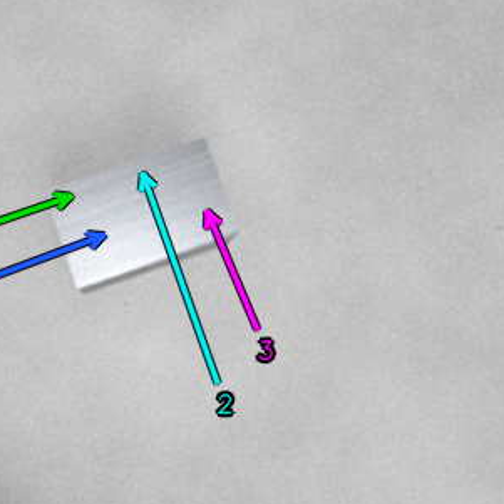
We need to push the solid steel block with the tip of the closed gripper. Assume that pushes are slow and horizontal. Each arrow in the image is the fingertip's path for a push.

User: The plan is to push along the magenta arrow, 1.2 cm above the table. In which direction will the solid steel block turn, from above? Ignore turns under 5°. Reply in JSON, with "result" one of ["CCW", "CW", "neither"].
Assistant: {"result": "CCW"}

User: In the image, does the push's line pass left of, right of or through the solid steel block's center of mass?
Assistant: Right of it

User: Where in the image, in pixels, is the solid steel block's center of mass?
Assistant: (141, 219)

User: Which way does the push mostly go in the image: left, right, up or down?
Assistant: up

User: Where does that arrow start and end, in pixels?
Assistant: From (256, 328) to (207, 212)
